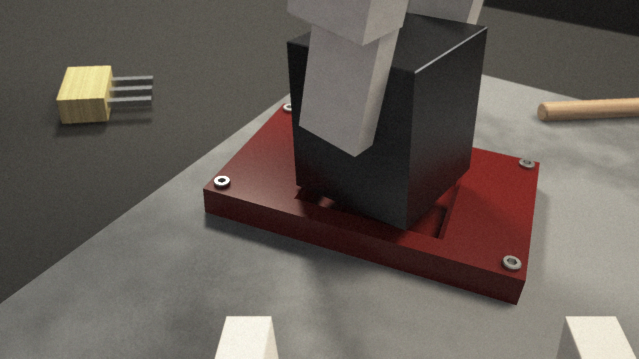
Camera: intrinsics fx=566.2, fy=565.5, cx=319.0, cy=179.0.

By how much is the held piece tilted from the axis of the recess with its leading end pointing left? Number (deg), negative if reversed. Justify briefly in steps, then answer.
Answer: Leading end at [383, 177]
30 mm back along its center line: [386, 110]
If it were straight, that would be at [393, 112]
The difference has a component of 7.4 px left
At about 2.71 px/mm, that's 7.4 / 2.71 = 2.7 mm
Its top leans asin(2.7 / 30) = 5° that way, so its leading end points right
Answer: -5
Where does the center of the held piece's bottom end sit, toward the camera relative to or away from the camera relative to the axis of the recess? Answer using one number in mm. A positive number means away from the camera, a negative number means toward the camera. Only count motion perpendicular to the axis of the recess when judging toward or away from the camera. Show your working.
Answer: Leading end at [383, 177], recess at [386, 177]
Gap along the axis ≈ 3.9 mm
Pushed straight in, it lands at [382, 185]
Its miss has a component of 8.6 px toward the camera
Scale that way ≈ 1.41 px/mm
Offset = 8.6 / 1.41 = 6.1 mm
Answer: -6.1
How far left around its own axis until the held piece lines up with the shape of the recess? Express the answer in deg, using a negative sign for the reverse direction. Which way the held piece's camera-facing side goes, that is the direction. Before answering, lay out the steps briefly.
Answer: Across its leading end, its midline runs from [334, 159] to [439, 198]
Matched to the recess, that would run from [325, 167] to [446, 188]
So it's rolled about 17° left
Answer: -17
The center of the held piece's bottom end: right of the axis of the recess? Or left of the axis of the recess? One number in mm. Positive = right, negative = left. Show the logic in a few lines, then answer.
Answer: Leading end at [383, 177], recess at [386, 177]
Gap along the axis ≈ 3.9 mm
Pushed straight in, it lands at [382, 185]
Its miss has a component of 2.7 px left
Scale that way ≈ 2.46 px/mm
Offset = 2.7 / 2.46 = 1.1 mm
Answer: -1.1
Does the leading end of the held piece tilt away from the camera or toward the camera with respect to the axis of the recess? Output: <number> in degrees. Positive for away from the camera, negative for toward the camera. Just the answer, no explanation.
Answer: -2
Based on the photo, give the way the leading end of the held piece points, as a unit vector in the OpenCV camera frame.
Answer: [0.03, 0.84, 0.54]
